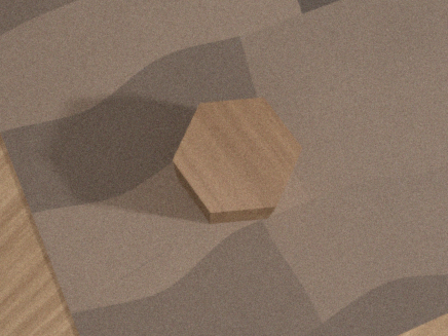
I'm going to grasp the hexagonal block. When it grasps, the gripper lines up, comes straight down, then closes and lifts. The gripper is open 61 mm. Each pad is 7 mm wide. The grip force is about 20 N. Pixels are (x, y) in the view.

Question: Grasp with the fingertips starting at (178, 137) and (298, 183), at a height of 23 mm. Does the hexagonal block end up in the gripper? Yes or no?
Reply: Yes
